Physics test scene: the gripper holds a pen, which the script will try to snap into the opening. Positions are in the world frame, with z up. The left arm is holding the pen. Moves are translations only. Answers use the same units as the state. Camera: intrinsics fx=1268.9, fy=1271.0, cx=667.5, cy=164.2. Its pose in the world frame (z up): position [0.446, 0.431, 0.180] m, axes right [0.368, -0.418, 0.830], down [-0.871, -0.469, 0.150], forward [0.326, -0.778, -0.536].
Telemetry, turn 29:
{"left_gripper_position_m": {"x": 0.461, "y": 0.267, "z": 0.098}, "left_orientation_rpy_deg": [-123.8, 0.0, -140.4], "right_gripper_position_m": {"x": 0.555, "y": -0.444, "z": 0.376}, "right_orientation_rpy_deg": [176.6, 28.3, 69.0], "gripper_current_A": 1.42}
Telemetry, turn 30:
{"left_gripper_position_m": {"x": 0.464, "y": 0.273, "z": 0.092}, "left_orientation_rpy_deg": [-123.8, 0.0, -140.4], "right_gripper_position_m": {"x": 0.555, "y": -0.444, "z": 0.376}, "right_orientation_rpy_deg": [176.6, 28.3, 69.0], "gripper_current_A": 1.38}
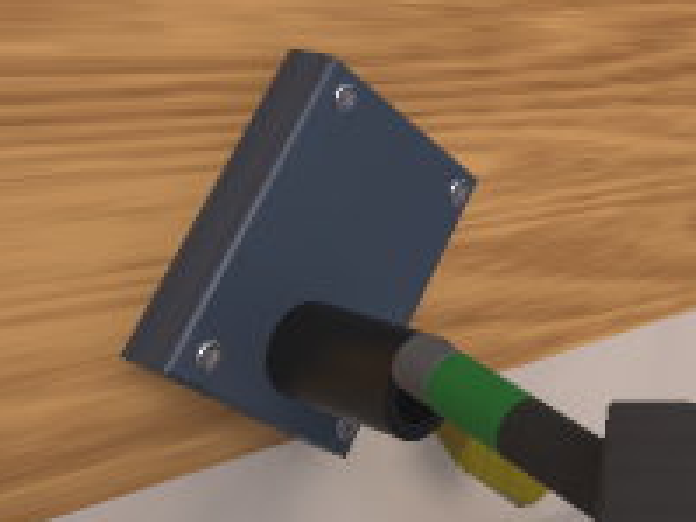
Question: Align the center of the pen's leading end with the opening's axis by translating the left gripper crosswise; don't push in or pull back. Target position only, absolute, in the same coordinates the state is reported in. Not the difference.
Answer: {"x": 0.461, "y": 0.265, "z": 0.092}
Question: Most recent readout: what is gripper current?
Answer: 1.38 A
